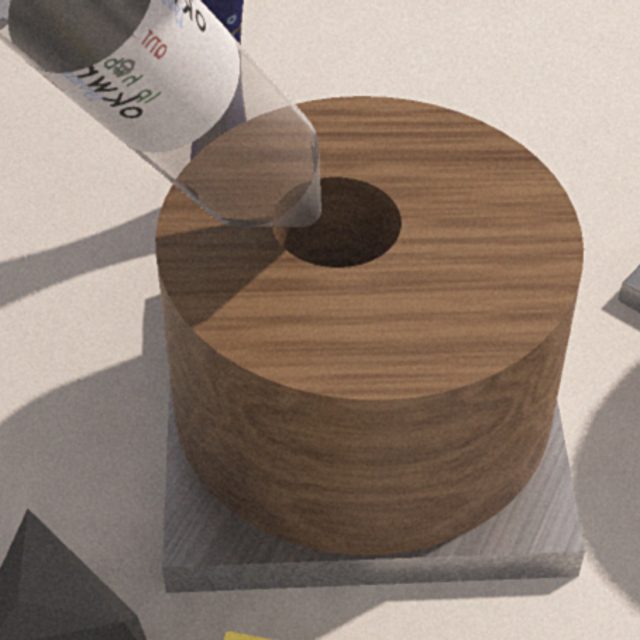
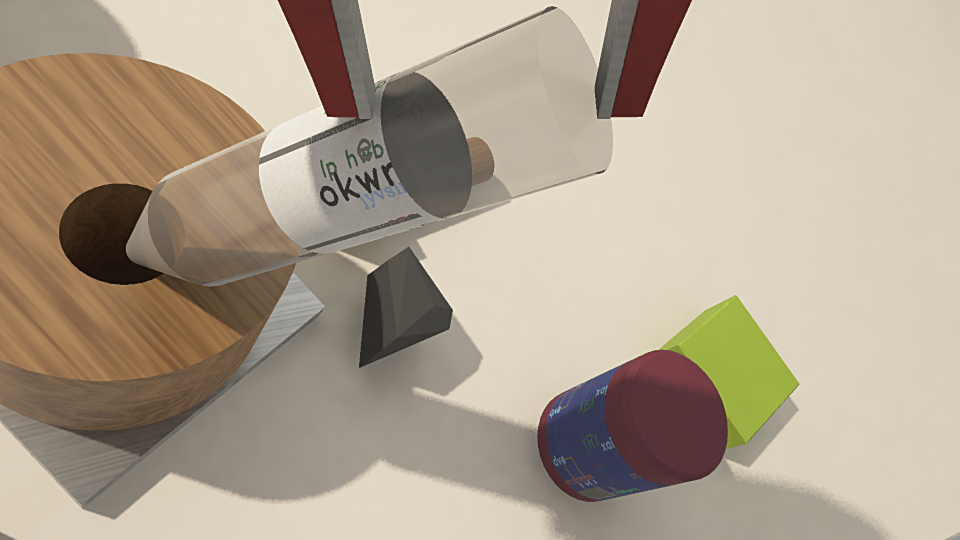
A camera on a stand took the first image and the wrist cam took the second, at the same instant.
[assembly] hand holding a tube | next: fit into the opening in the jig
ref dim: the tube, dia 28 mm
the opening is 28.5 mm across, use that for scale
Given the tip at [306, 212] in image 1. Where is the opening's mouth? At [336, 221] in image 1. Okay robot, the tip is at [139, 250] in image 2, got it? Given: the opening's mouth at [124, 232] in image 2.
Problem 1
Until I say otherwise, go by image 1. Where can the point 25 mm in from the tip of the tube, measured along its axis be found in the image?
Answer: [256, 164]

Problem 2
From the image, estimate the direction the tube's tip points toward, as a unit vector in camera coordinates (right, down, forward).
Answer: [0.35, 0.32, 0.88]

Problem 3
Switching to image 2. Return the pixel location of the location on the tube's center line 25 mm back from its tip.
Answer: [203, 227]

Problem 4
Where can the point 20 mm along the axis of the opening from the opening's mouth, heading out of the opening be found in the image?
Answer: [126, 195]

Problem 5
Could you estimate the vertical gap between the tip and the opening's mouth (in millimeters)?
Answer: 2.0

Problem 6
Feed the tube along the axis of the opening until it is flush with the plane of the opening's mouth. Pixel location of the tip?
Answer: [138, 253]

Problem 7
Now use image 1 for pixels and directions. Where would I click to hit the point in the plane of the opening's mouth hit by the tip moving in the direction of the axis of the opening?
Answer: [306, 218]

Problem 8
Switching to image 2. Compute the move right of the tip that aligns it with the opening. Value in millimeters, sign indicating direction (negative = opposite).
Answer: -3.6

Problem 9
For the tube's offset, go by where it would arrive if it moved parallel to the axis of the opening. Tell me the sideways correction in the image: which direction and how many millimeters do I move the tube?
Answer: Left, 3.6 mm

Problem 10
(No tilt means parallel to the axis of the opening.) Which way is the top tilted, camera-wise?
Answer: Toward the camera.

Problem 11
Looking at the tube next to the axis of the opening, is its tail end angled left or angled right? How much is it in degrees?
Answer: 31° right

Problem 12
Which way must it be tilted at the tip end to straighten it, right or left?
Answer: right

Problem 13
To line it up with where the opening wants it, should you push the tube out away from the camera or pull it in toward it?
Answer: Push out

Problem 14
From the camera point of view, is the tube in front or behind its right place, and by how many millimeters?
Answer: In front, 5.6 mm
